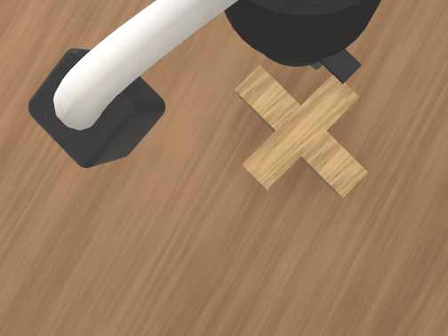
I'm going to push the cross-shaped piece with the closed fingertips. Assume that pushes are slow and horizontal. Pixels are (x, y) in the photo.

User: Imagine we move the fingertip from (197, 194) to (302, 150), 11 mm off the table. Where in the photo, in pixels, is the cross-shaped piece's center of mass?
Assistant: (300, 132)

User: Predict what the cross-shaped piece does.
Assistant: It slides, and turns counterclockwise by about 10° (seen from above).
